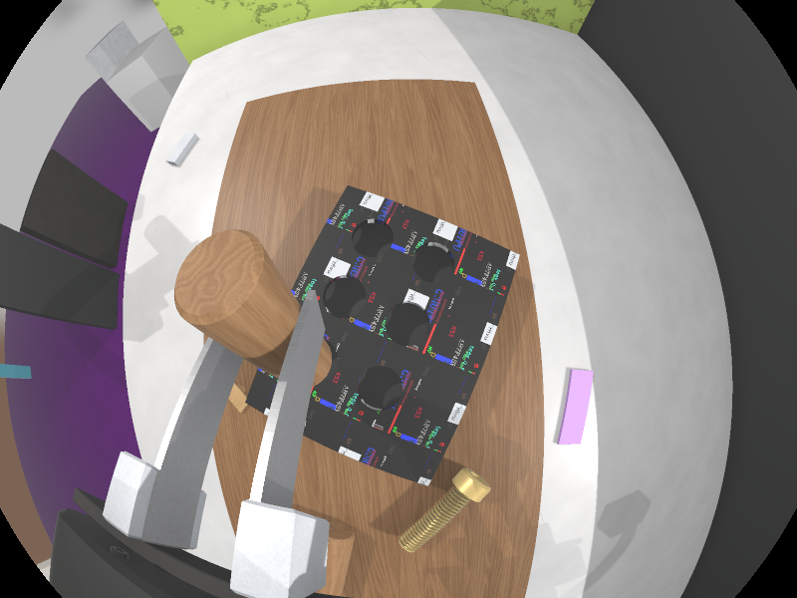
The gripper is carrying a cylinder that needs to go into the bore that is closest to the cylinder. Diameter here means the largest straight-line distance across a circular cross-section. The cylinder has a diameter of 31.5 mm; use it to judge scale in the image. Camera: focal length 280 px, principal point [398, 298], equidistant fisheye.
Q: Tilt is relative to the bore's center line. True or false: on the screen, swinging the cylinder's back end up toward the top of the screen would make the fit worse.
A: True
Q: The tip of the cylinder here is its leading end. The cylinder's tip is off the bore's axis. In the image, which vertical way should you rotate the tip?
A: Up
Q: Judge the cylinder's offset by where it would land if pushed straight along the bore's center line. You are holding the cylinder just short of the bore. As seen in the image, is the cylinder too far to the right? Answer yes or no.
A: Yes
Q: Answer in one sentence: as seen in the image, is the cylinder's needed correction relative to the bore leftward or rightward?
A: Its needed correction is leftward.
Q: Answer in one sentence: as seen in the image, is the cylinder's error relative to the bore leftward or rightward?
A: Its error is rightward.
